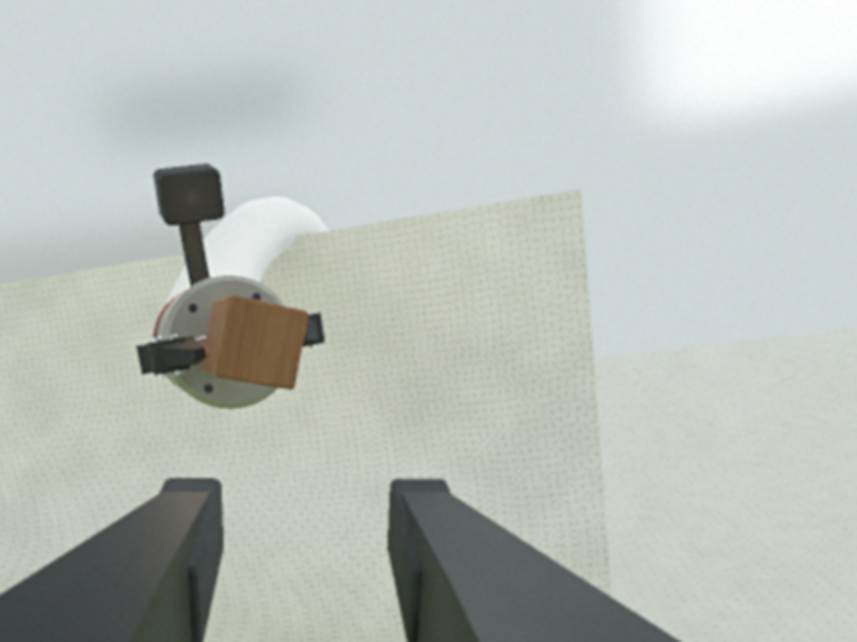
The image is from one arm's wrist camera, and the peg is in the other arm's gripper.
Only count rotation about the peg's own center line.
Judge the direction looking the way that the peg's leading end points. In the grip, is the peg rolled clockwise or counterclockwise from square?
Counterclockwise
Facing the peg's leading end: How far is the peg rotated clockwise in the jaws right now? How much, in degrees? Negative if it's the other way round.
+21.2
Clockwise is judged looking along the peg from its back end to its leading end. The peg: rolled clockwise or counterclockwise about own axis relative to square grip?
Counterclockwise
